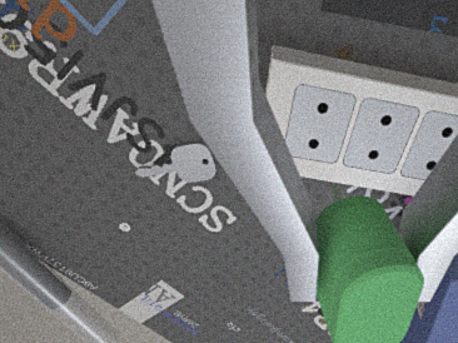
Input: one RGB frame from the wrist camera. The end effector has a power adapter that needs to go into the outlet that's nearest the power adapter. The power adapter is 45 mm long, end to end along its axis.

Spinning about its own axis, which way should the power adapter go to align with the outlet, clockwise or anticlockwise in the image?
It should go clockwise.
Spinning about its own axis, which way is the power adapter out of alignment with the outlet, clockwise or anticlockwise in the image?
It's out anticlockwise.
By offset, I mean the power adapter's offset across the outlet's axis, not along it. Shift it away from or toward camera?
Away
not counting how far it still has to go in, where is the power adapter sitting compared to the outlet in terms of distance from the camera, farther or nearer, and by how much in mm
nearer, 11.2 mm
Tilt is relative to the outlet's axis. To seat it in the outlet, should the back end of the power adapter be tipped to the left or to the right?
left
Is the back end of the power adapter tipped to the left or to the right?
right
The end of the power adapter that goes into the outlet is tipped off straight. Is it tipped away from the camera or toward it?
toward
